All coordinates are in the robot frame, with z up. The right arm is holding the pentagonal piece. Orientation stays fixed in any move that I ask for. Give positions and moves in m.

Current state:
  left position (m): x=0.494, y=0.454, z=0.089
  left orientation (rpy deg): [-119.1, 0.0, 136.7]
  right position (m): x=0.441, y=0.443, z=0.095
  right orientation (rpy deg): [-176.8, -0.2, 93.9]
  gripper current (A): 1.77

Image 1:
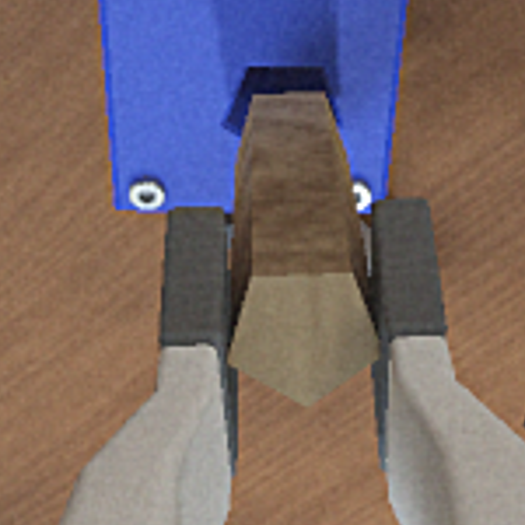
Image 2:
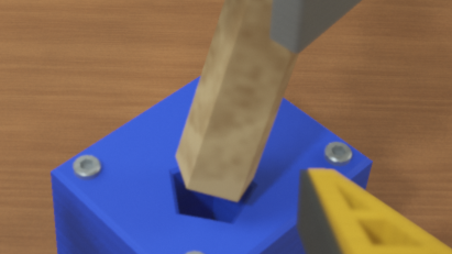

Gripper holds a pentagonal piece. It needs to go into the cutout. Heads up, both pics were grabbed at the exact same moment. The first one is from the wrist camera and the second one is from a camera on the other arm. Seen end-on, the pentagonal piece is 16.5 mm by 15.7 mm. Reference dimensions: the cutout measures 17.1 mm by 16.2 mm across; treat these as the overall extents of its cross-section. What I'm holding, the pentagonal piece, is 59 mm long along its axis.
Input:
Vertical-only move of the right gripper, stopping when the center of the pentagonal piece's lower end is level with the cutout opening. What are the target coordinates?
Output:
x=0.441, y=0.443, z=0.089
